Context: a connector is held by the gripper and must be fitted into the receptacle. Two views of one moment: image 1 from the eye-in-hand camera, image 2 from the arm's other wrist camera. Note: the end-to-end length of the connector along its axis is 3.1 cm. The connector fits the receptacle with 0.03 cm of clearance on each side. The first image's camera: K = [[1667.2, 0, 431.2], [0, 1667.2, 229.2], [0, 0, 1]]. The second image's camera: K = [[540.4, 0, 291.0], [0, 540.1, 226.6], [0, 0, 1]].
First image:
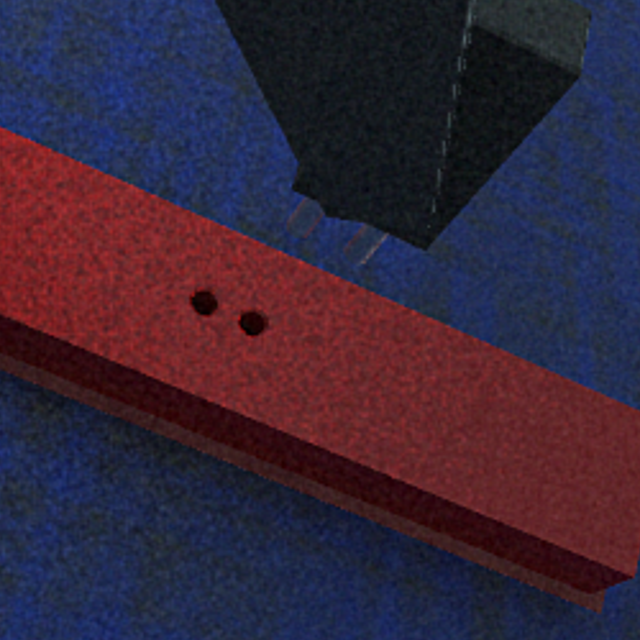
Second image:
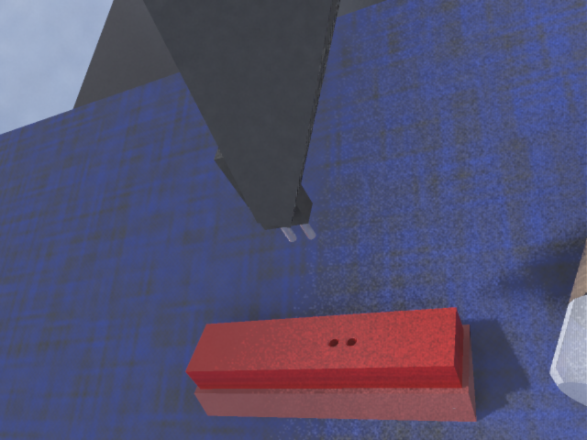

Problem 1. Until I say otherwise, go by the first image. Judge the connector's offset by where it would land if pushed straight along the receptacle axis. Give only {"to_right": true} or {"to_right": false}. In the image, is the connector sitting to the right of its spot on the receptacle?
{"to_right": false}
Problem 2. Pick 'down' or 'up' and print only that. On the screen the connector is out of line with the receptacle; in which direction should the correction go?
up
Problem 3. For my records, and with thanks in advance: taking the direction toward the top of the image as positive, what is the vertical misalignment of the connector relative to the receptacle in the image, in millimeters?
-6.0 mm
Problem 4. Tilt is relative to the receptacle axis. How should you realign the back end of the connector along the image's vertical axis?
Tilt it down
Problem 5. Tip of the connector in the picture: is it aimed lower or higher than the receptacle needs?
lower
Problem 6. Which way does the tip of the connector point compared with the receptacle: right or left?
Left
